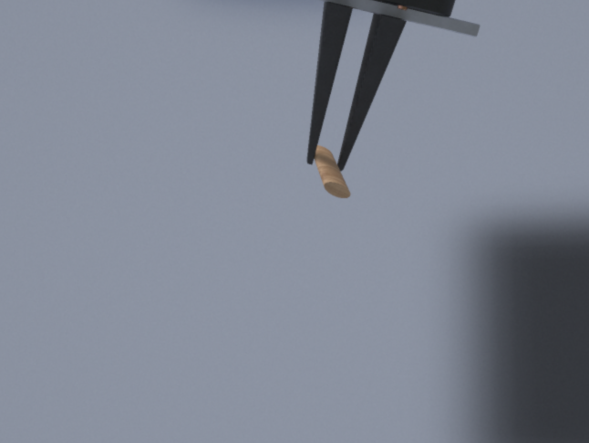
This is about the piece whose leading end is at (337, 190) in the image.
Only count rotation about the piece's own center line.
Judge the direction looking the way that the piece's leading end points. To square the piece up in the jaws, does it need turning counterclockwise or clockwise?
Clockwise
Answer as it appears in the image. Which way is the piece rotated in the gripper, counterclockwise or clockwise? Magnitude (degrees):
Clockwise, 12°
